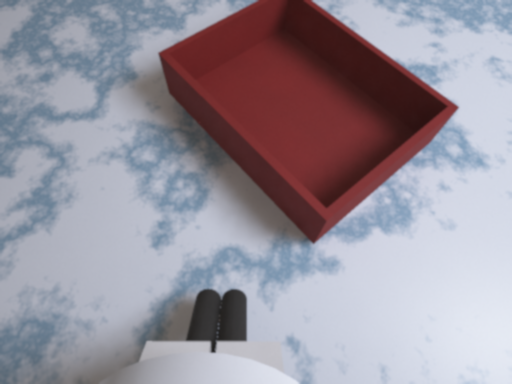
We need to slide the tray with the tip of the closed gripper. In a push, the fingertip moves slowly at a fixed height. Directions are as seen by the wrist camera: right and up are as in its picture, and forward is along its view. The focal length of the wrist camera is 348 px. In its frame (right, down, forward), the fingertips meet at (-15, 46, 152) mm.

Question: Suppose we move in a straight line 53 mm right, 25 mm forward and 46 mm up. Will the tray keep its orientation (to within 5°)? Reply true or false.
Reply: false

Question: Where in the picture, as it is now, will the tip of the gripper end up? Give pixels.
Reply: (331, 192)

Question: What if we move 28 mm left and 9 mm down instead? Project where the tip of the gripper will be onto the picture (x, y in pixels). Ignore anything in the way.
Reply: (158, 318)

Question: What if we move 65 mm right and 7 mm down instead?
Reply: (370, 314)
